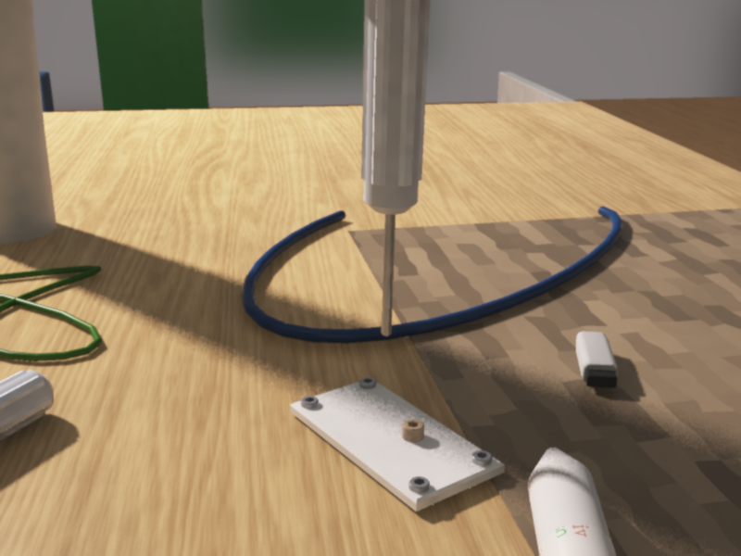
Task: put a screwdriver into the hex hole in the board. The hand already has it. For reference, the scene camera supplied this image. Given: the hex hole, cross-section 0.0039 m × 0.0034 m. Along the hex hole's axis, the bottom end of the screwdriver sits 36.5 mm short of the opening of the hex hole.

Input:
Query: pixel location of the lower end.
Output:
(386, 334)
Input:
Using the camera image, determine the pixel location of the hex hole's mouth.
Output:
(413, 424)
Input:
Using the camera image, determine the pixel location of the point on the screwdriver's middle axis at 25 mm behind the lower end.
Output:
(388, 264)
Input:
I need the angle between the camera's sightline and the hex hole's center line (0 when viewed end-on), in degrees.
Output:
59.9°
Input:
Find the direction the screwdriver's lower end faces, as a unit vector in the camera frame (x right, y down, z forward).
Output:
[-0.03, 0.92, 0.39]
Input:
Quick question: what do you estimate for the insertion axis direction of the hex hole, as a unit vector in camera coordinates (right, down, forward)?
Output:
[0.00, 0.93, 0.36]
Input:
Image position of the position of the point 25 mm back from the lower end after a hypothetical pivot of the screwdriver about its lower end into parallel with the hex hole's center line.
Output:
(386, 263)
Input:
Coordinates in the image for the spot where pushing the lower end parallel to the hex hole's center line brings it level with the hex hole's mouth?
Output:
(385, 430)
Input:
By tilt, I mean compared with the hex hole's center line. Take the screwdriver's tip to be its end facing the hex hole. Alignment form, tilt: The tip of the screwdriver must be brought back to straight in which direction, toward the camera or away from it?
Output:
The tip must be brought back 1.9° toward the camera.
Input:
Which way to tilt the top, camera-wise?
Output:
Away from the camera.
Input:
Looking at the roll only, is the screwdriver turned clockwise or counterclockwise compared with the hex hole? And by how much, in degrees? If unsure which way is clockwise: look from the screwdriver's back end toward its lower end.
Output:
Can't tell exactly from this view: somewhere between 0.0° and 45.0° counterclockwise. I'd look again from closer, or from another side.
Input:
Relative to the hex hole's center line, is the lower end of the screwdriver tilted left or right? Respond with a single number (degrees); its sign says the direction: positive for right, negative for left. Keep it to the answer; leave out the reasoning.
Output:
-1.4
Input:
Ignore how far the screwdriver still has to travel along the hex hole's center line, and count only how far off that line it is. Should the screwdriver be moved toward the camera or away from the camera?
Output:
away from the camera
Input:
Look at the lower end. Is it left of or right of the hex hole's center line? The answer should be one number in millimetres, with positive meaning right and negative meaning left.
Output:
-9.7
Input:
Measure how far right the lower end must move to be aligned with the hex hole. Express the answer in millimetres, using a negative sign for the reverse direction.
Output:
+9.7
